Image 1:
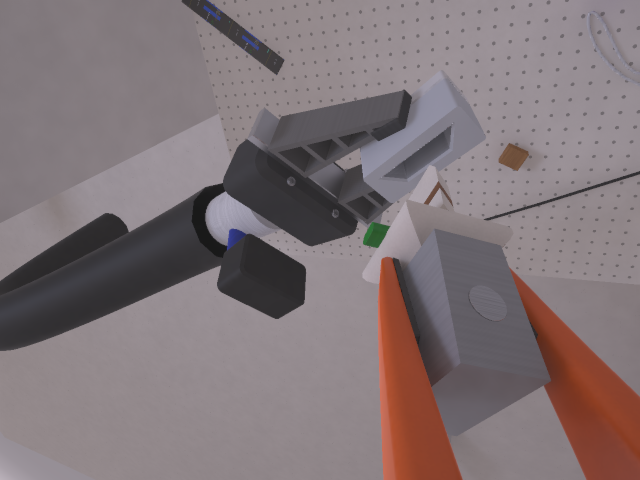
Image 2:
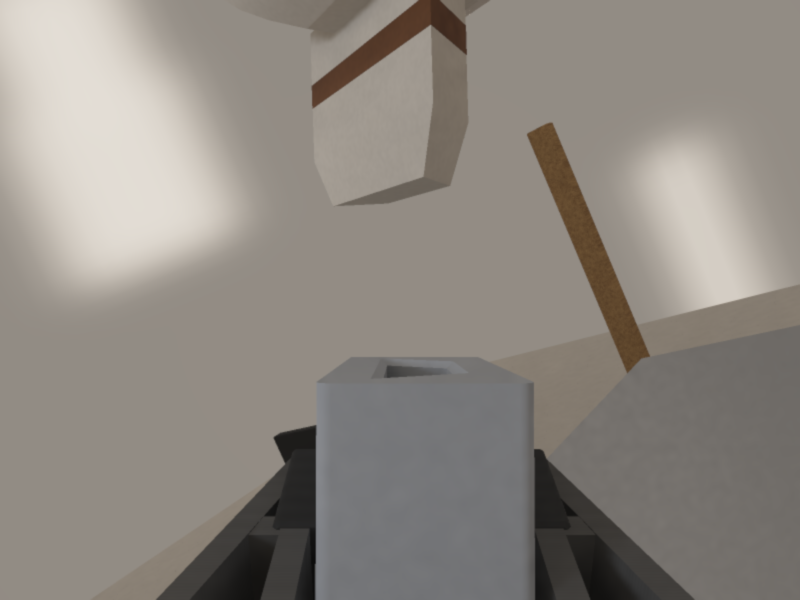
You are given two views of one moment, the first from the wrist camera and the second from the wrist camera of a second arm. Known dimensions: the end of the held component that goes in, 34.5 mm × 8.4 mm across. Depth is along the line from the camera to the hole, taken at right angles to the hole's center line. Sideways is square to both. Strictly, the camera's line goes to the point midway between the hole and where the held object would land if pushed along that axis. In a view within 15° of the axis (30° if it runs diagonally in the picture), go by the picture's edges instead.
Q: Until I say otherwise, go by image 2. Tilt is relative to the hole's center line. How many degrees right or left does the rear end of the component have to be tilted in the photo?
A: 2° right.

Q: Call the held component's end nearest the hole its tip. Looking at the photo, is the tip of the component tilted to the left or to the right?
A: To the right.

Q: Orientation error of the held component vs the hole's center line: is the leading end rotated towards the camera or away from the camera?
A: Away

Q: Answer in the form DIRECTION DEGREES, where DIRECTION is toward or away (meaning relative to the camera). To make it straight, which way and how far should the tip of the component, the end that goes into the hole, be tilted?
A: toward 3

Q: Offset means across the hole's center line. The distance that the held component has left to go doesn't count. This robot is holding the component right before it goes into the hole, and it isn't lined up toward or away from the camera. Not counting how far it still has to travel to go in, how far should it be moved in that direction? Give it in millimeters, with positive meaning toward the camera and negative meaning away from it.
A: -2.8 mm

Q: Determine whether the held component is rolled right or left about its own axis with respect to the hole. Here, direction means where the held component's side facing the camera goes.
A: Right
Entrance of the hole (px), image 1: (422, 159)
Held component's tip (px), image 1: (421, 192)
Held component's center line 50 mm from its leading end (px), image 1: (439, 300)
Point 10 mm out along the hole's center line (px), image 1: (426, 174)
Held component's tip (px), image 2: (394, 194)
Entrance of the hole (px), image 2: (418, 366)
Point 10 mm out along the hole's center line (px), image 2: (418, 289)
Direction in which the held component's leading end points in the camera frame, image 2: [0.03, 1.00, 0.01]
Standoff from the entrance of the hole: 22.0 mm
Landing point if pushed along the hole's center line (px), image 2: (394, 367)
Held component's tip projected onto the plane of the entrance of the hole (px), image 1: (412, 159)

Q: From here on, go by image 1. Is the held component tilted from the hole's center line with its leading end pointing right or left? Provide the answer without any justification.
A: Right
